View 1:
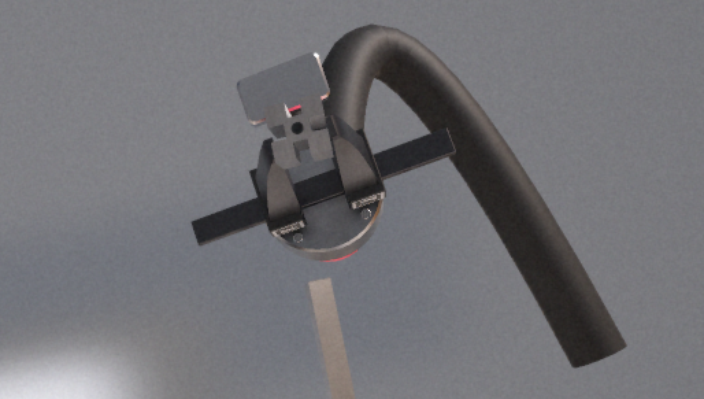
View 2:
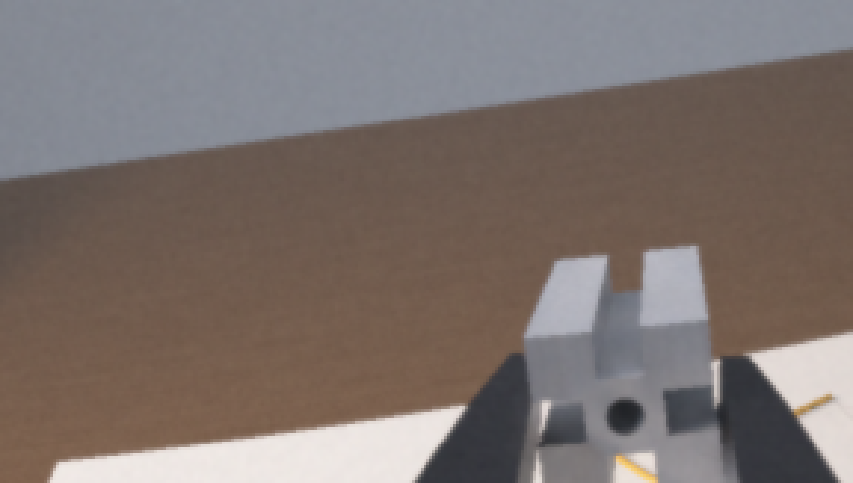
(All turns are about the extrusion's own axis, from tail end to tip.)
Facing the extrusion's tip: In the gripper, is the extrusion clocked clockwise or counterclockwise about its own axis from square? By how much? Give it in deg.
7° clockwise
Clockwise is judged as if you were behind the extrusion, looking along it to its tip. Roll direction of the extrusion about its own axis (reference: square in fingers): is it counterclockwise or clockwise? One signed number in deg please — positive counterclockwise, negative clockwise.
7
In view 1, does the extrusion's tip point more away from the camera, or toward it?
toward
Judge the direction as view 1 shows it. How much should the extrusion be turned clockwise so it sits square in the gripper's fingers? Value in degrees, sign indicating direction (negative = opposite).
-7
